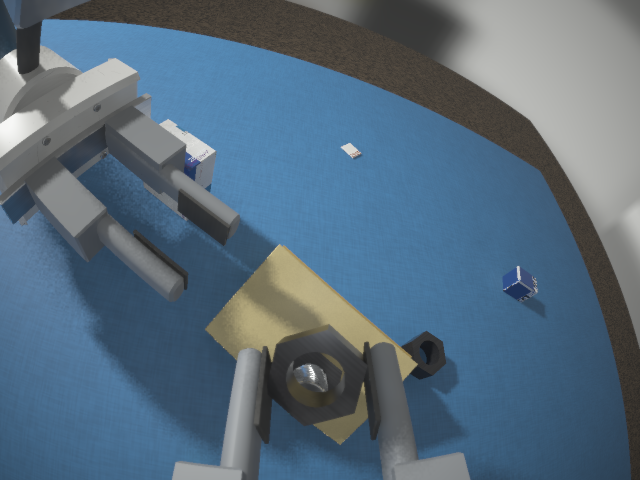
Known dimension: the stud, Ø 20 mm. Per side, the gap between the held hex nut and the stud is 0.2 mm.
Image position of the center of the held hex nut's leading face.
(318, 368)

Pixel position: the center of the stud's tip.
(305, 402)

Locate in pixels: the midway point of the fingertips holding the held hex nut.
(316, 358)

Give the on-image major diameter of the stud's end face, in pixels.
42 px

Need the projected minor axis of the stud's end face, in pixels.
37 px

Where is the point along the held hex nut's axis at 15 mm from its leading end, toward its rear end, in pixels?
(316, 378)

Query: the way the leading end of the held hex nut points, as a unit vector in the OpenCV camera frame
[0.06, 0.14, 0.99]

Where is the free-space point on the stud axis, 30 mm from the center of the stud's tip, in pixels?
(300, 431)

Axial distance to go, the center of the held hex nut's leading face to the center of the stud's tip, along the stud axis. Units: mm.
9.2 mm

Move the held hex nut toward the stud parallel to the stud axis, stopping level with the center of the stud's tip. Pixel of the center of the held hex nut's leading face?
(319, 362)

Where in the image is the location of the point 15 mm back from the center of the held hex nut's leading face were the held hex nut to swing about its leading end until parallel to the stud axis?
(318, 378)

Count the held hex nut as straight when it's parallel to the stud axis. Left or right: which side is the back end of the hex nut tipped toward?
Left

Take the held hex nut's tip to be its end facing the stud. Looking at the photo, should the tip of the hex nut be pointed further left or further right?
It should be pointed further left.

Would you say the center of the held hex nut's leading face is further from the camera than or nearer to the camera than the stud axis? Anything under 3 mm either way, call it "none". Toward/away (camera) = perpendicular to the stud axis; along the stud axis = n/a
Nearer

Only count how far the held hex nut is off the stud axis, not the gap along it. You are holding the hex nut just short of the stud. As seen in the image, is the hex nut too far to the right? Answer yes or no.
Yes
